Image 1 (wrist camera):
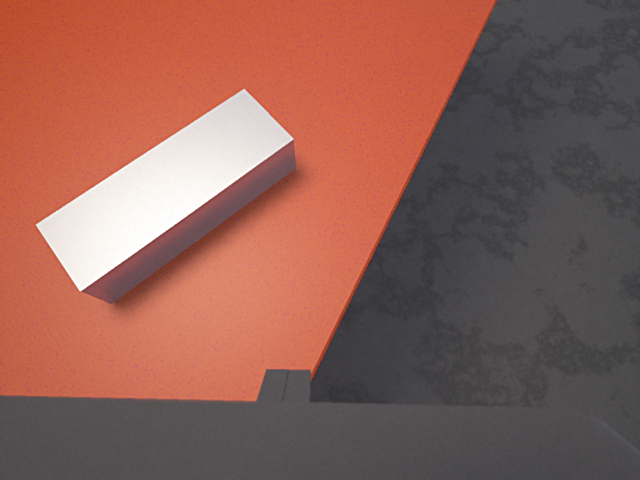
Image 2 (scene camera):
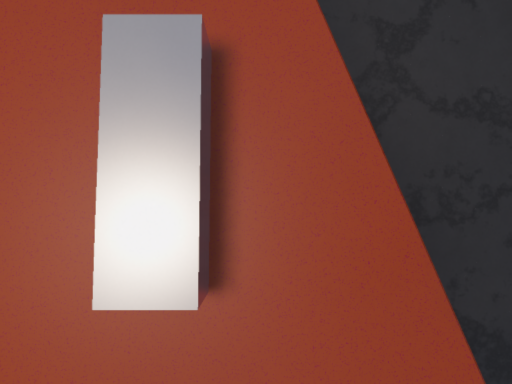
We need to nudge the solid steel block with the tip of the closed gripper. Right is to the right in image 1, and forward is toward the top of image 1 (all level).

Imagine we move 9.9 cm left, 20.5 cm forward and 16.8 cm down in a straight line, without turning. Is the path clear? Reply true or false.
false
